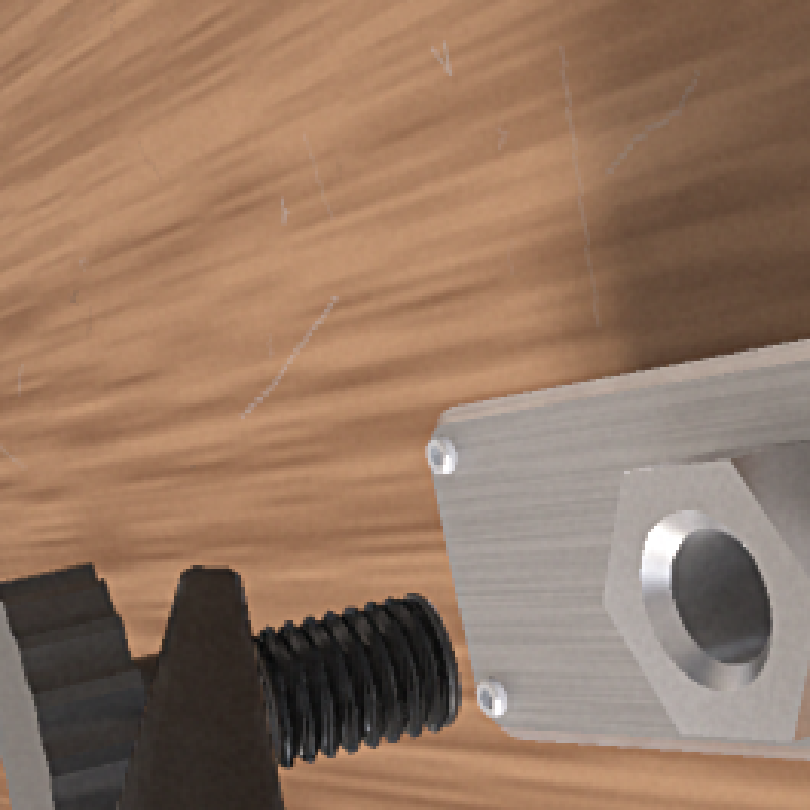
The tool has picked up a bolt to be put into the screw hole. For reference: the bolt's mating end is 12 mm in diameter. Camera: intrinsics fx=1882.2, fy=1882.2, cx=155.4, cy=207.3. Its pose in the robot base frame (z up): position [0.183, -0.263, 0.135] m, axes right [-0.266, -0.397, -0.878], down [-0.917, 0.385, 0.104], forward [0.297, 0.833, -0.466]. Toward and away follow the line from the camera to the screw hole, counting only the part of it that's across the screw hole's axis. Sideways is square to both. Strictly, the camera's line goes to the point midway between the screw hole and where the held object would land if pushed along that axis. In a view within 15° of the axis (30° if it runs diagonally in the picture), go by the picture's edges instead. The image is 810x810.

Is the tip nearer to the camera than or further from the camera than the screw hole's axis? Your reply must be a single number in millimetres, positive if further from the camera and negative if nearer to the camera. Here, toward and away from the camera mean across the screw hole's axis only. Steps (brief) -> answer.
Tip at (434, 658), screw hole at (704, 600)
Gap along the axis ≈ 31.7 mm
Pushed straight in, it lands at (707, 586)
Its miss has a component of 7.3 px nearer to the camera
Scale that way ≈ 7.2 px/mm
Offset = 7.3 / 7.2 = 1.0 mm
So: -1.0
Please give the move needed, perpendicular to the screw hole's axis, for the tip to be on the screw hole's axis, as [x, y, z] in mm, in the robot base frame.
[-1.2, 1.1, 0.0]
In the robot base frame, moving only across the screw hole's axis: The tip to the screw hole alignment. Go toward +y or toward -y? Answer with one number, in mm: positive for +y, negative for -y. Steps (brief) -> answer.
Move toward the bottom of the picture ≈ 1.2 mm, along [-1.00, 0.04, 0.00]
Move further from the camera ≈ 1.0 mm, along [0.04, 1.00, 0.00]
y: 1.2 × 0.04 + 1.0 × 1.0 = 1.0 mm
So: 1.0
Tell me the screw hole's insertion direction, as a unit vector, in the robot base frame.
[0.00, 0.00, -1.00]
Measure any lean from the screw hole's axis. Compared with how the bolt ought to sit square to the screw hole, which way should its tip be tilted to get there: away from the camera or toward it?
Away from the camera
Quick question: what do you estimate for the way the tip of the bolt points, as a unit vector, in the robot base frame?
[-0.03, -0.24, -0.97]
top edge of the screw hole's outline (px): (681, 533)
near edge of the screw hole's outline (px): (750, 588)
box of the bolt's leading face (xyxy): [407, 592, 462, 726]
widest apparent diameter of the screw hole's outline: 143 px
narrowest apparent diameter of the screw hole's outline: 92 px
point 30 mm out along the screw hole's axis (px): (447, 670)
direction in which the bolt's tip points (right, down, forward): [0.96, -0.17, 0.24]
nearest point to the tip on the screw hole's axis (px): (431, 674)
